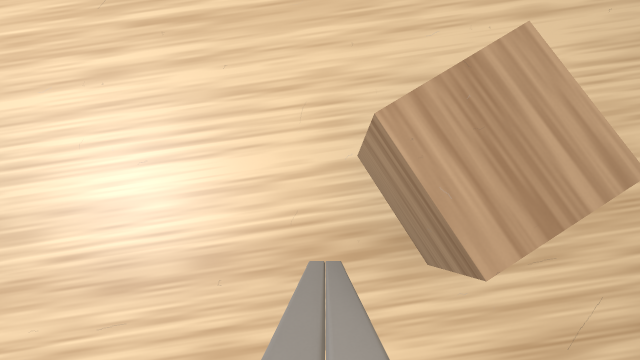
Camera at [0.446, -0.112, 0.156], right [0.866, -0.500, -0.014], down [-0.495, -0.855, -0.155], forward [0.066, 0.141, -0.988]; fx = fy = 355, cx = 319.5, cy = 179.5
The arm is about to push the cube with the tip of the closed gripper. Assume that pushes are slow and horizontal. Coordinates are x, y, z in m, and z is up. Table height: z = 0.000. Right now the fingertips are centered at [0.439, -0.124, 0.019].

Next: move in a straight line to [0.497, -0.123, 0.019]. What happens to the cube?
It slides, and turns counterclockwise by about 15° (seen from above).

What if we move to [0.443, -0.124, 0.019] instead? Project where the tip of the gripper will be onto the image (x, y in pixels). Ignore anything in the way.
[335, 267]

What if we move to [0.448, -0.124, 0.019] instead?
[345, 260]
